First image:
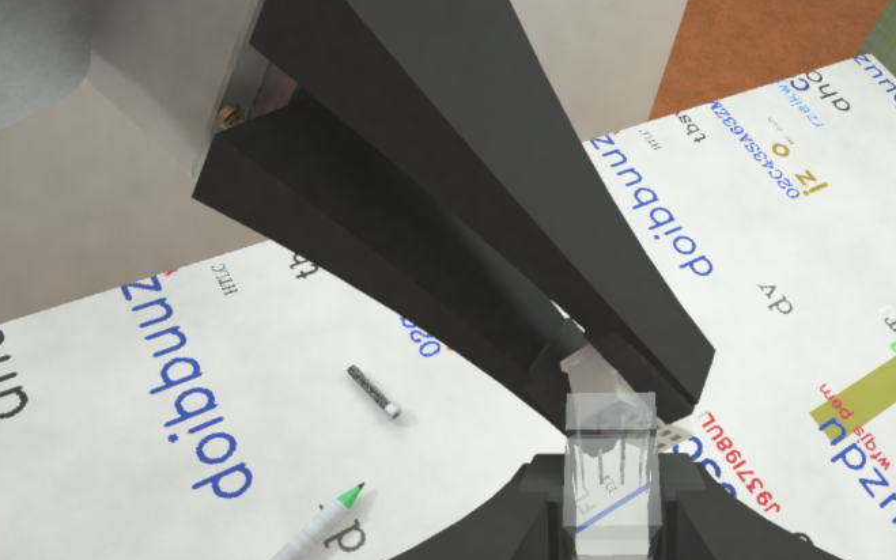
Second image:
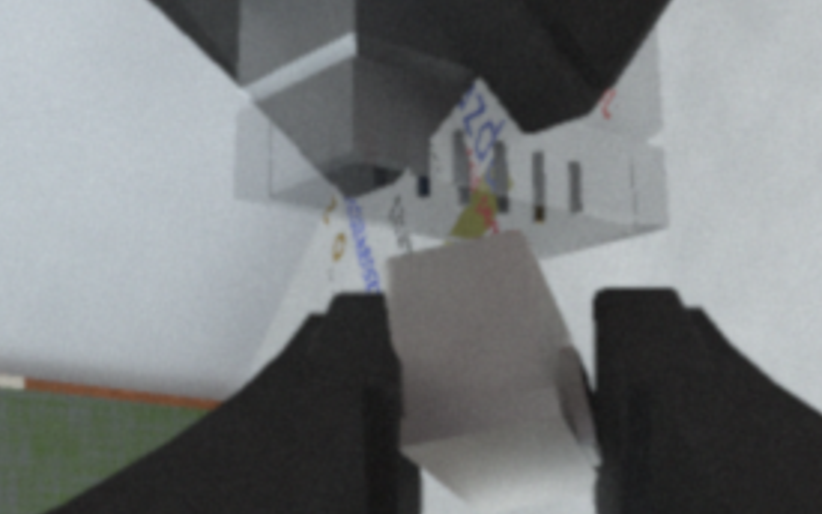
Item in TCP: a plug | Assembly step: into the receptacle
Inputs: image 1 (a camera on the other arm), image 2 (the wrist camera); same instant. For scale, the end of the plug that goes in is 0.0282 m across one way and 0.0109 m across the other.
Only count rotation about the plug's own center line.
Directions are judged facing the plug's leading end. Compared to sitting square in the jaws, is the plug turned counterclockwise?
No

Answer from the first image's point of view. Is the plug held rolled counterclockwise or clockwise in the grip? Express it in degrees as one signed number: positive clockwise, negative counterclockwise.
9.8

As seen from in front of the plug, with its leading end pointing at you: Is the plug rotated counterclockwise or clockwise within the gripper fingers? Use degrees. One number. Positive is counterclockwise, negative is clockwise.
-9.8

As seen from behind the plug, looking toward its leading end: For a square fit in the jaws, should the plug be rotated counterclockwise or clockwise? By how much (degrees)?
Clockwise, 9.8°
